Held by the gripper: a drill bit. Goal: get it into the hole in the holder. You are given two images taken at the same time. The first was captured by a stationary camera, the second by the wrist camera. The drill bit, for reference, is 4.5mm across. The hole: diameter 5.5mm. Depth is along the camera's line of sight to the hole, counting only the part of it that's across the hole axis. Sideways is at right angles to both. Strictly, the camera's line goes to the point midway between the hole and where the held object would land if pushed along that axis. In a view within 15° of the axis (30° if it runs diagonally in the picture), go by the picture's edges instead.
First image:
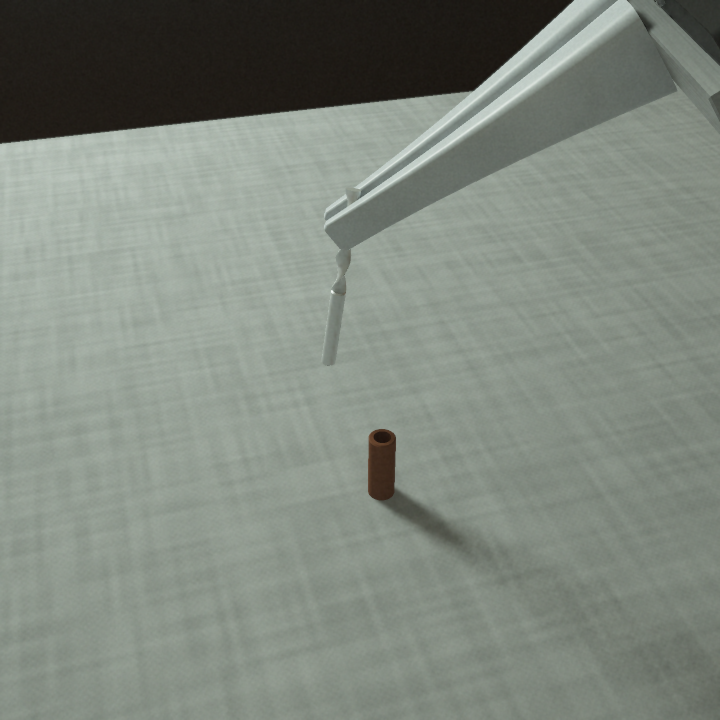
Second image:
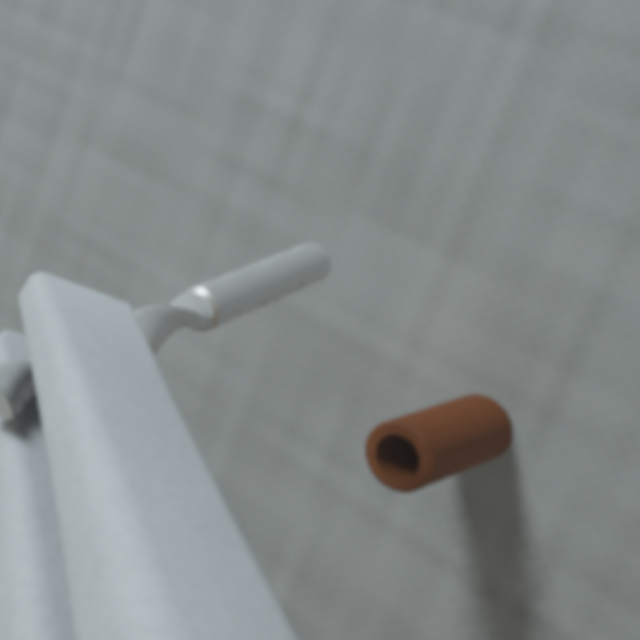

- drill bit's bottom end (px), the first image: (328, 362)
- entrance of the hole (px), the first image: (382, 437)
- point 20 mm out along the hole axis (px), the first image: (383, 386)
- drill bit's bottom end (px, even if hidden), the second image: (313, 261)
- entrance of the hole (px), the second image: (397, 456)
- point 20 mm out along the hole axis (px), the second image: (312, 487)
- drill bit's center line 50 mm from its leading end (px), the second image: (70, 363)
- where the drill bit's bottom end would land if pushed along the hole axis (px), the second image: (379, 252)
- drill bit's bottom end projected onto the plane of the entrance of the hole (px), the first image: (329, 400)
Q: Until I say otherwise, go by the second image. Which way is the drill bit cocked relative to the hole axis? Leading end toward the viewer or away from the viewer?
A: away
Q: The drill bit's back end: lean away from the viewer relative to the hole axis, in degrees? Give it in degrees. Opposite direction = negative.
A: -3
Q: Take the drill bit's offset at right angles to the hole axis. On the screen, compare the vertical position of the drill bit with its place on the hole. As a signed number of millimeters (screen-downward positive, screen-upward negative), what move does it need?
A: +23.8 mm
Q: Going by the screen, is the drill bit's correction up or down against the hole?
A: The correction is down on the screen.
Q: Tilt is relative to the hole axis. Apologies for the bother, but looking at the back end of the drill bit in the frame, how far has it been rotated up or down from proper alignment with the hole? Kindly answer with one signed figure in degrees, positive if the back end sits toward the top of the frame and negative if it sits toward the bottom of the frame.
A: -7°
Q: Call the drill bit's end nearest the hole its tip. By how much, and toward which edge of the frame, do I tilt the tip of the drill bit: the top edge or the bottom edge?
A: 7° toward the bottom edge
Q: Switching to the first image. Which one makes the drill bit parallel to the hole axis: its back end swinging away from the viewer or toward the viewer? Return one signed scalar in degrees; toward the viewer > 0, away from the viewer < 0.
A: -1
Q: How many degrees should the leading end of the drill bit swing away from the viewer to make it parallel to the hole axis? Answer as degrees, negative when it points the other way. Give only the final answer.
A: -1
